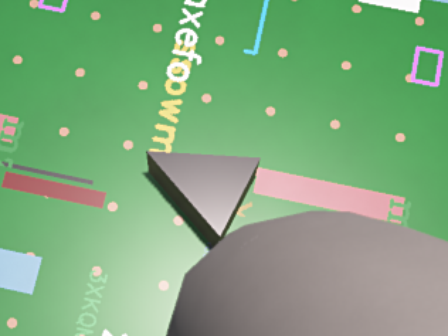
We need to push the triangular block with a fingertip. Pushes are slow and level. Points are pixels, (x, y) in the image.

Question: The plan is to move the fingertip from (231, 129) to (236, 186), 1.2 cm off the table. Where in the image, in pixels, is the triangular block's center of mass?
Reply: (207, 190)

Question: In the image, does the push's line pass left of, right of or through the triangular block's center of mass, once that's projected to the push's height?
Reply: Right of it

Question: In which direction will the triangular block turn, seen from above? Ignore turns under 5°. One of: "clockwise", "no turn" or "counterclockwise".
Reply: clockwise
